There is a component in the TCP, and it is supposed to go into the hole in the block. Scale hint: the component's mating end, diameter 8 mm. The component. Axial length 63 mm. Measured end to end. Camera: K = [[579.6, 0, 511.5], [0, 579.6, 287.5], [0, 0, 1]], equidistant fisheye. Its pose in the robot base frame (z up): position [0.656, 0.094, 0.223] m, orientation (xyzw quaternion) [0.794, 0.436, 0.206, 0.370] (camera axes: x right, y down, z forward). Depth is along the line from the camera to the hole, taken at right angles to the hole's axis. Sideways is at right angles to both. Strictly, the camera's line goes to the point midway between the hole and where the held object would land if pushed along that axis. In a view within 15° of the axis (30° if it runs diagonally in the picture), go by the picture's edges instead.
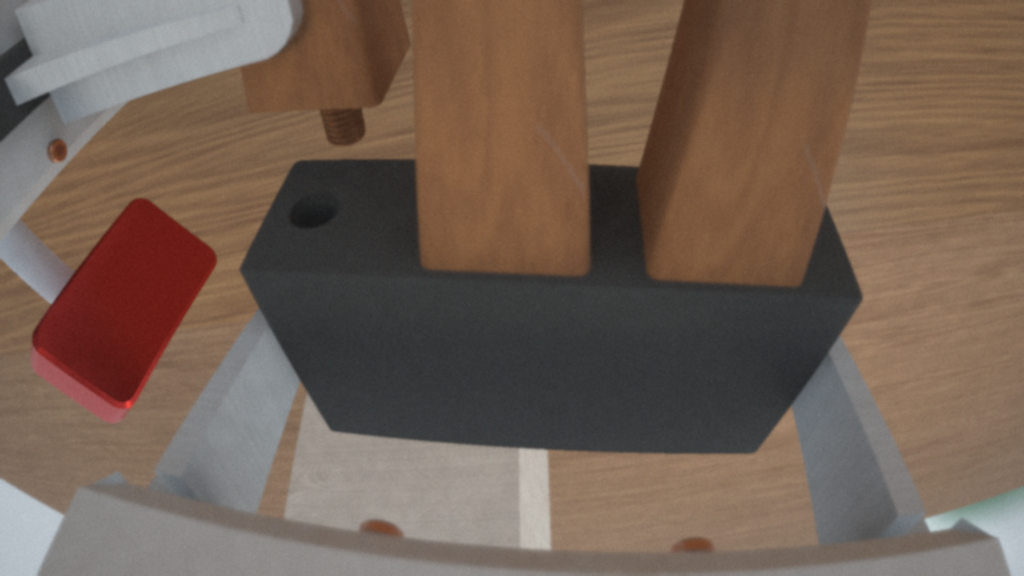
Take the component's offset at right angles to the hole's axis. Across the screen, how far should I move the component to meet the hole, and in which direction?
9 mm to the left

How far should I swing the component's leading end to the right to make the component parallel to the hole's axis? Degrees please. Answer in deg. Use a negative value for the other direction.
0

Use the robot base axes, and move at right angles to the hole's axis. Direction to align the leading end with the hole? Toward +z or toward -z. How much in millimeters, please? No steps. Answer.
+z, 21 mm

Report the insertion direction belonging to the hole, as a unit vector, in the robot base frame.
[0.86, -0.52, 0.01]

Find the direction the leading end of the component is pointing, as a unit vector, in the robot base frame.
[0.86, -0.52, 0.01]

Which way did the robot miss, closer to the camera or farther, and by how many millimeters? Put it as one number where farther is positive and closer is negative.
+19 mm

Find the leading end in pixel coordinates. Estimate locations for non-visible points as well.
[347, 135]

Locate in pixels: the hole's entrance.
[314, 209]

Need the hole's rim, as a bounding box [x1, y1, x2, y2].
[289, 192, 340, 228]

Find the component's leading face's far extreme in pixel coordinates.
[343, 126]

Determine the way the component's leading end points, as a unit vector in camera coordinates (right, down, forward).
[0.02, 0.65, 0.76]

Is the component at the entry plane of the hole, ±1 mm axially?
yes

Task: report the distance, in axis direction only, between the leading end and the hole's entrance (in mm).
0 mm

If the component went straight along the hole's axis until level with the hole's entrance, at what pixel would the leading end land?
[347, 136]

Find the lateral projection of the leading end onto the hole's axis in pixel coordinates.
[314, 209]
